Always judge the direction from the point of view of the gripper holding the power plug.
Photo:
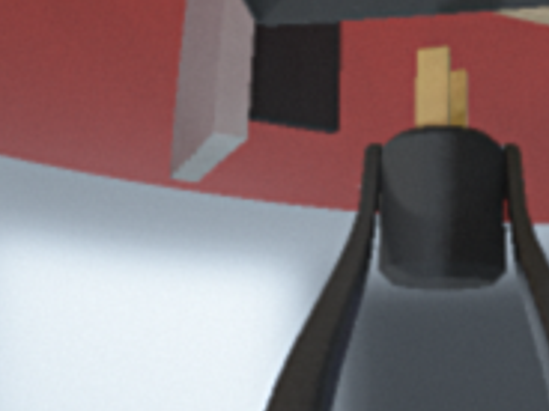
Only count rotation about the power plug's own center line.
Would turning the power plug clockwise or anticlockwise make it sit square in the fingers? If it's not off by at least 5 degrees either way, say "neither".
clockwise
